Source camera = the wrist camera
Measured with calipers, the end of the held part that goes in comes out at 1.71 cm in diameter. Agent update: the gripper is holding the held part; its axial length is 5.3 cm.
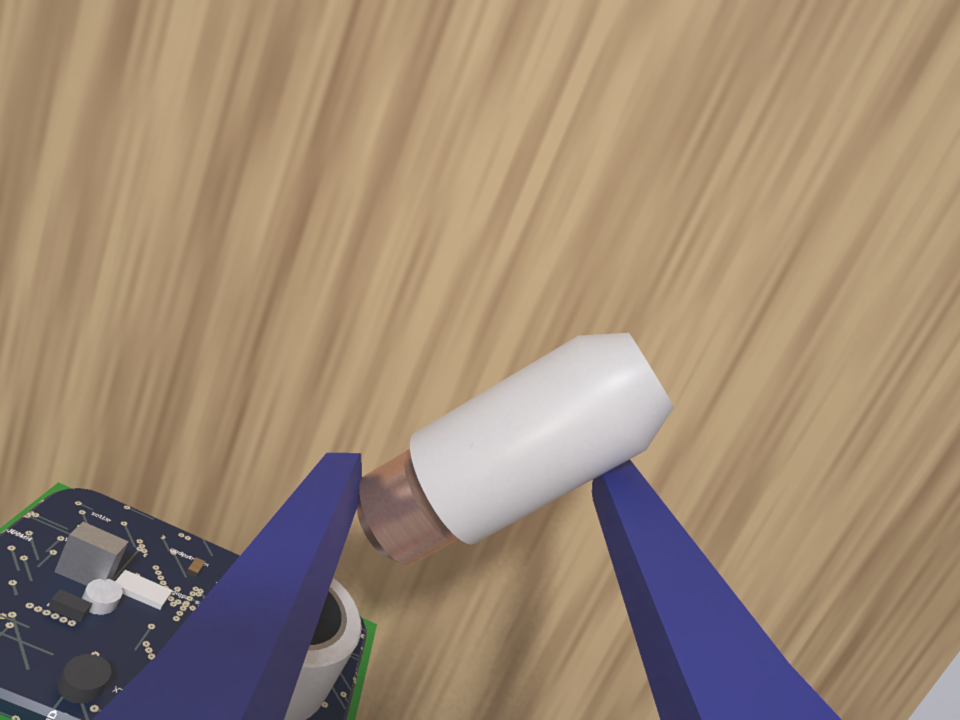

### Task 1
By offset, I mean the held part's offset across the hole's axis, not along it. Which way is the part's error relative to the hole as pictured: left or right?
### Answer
Right
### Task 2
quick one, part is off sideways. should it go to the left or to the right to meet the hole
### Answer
to the left
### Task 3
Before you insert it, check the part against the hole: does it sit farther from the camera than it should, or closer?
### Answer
Closer
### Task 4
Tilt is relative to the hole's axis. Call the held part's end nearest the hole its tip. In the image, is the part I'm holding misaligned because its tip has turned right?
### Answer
No
